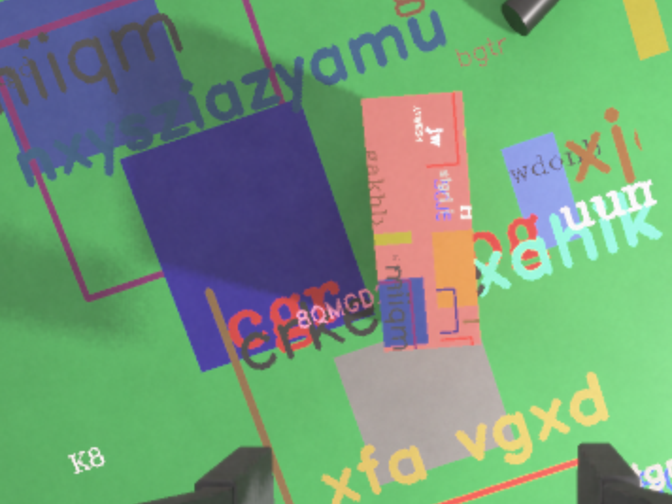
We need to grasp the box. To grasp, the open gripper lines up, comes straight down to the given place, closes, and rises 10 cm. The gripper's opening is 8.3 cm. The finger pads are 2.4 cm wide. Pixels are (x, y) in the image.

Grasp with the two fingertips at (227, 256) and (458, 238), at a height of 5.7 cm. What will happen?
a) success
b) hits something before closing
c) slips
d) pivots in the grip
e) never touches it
b
